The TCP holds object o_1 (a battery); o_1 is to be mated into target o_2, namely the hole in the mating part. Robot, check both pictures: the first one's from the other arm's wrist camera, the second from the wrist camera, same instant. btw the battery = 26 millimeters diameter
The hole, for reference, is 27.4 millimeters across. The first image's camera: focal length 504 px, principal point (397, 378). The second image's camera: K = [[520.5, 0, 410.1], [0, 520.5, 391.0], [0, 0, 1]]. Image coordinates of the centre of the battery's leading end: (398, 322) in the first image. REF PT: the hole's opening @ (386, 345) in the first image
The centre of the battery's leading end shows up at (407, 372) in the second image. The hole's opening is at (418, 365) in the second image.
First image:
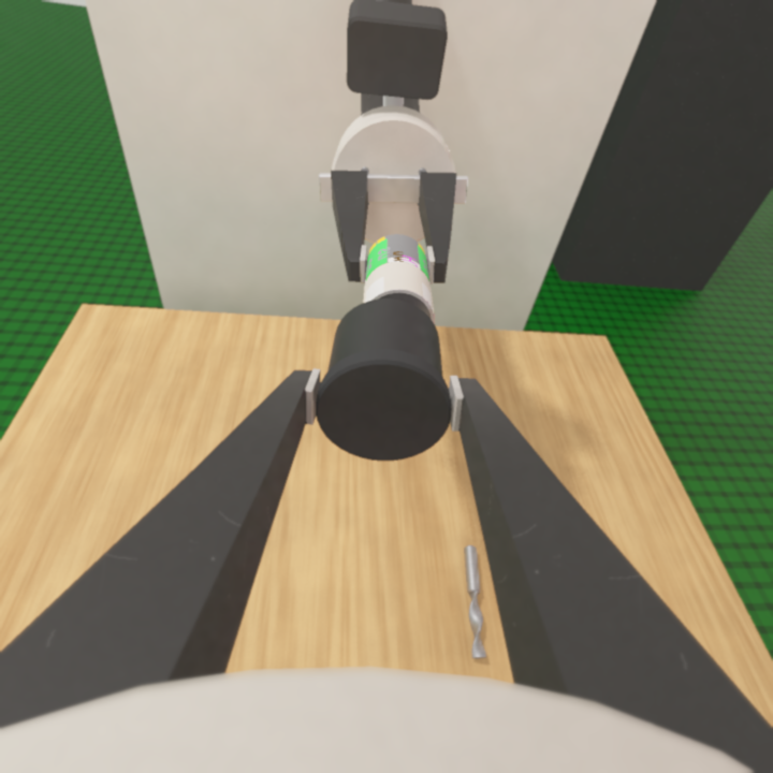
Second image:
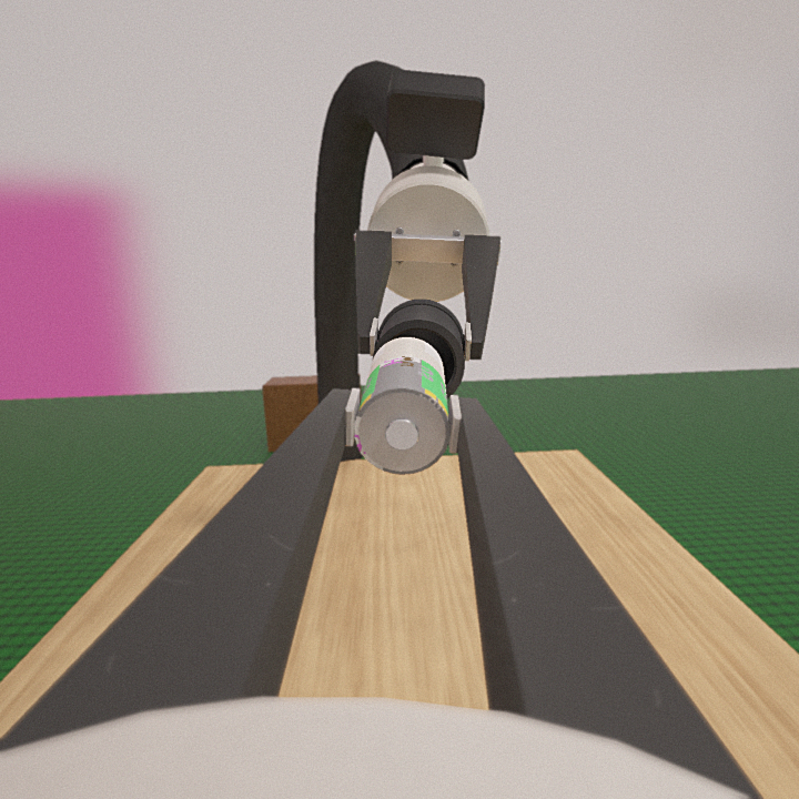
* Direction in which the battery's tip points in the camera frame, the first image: [0.01, 0.61, -0.80]
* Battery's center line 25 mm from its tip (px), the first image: (397, 289)
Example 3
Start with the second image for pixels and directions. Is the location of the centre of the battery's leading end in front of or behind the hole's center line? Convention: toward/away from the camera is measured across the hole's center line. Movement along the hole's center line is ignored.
In front
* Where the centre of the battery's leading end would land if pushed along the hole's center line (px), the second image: (408, 361)
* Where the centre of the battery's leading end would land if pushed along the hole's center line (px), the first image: (398, 342)
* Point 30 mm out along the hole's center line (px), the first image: (389, 300)
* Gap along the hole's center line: 12.7 mm
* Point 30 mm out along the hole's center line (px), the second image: (415, 392)
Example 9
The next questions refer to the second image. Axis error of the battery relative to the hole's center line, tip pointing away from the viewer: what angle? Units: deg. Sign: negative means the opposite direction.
-0.9
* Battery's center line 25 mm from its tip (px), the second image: (405, 398)
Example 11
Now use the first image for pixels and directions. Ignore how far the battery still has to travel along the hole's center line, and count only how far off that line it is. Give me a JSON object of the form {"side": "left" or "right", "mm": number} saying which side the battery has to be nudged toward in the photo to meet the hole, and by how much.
{"side": "left", "mm": 3.7}
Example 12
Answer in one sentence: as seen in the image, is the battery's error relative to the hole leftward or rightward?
Its error is rightward.
